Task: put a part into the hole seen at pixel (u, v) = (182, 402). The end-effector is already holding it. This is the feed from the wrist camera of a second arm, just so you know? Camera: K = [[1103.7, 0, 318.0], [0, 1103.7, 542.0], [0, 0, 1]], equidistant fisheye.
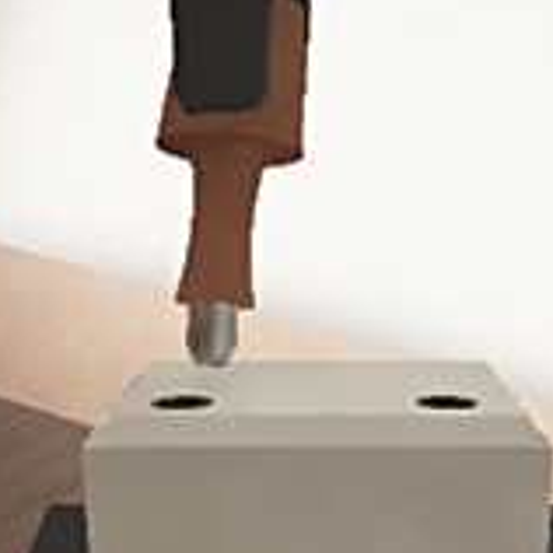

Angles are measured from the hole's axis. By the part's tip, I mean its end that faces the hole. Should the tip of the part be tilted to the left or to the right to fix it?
The tip should be tilted to the right.

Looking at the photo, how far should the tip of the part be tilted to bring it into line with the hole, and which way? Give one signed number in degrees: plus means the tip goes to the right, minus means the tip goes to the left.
6°

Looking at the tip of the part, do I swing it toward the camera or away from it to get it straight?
Away

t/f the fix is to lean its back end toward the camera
true

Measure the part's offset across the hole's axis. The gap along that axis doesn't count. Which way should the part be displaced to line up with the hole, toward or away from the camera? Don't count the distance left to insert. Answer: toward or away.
toward

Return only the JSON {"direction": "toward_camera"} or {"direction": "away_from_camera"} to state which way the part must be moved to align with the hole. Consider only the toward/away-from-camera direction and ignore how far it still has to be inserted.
{"direction": "toward_camera"}
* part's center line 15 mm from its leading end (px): (222, 218)
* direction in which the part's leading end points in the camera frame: [-0.08, 0.99, 0.10]
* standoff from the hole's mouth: 1.5 mm
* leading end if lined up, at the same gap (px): (181, 387)
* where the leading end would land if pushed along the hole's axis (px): (209, 380)
